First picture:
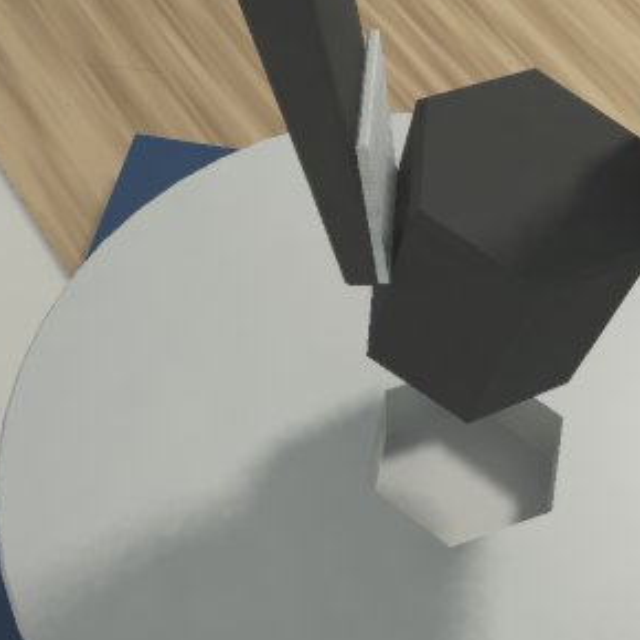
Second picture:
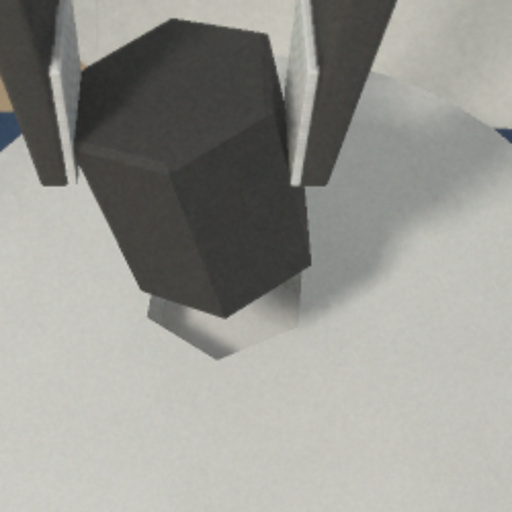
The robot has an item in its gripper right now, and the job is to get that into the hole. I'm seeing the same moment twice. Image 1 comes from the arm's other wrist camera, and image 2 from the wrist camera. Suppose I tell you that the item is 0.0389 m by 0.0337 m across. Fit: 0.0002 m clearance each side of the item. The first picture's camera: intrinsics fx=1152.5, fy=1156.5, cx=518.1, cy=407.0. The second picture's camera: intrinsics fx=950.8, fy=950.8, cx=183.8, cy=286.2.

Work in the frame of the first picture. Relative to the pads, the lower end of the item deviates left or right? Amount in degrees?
15 degrees left

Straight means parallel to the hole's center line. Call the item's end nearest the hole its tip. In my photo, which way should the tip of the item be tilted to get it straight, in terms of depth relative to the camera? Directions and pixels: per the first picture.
Toward the camera

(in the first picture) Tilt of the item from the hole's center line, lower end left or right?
left

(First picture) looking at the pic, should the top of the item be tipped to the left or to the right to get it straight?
left

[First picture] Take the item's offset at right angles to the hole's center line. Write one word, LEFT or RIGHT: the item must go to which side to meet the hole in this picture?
RIGHT

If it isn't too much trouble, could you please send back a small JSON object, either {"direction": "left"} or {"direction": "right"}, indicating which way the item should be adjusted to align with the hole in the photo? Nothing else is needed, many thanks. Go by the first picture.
{"direction": "right"}

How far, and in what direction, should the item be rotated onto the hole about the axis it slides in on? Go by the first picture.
7 degrees clockwise

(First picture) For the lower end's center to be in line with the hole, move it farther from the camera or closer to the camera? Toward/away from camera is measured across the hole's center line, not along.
closer

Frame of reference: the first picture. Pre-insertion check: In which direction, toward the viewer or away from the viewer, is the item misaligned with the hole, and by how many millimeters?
Away from the viewer, 9 mm
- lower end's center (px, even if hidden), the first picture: x=469, y=321
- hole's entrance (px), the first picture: x=466, y=449
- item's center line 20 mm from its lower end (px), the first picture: x=498, y=258
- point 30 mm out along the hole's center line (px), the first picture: x=475, y=364
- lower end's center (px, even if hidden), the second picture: x=225, y=243
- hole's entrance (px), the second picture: x=226, y=285
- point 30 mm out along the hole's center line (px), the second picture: x=219, y=204
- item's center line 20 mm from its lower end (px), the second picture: x=201, y=175
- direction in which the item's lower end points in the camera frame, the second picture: [0.25, 0.59, 0.76]
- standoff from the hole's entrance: 29 mm
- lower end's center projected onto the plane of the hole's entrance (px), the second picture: x=231, y=319
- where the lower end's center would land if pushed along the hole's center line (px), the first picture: x=462, y=406
